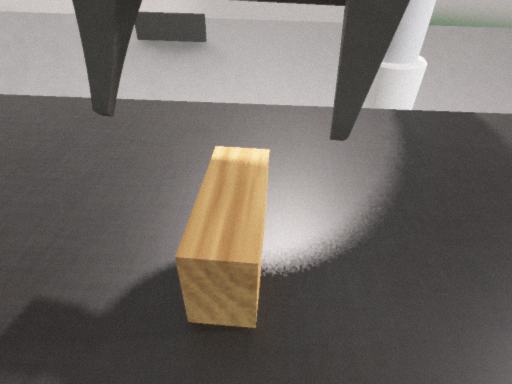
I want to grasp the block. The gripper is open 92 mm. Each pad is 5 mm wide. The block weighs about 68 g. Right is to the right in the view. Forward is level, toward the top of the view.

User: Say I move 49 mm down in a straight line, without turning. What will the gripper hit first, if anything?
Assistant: Nothing
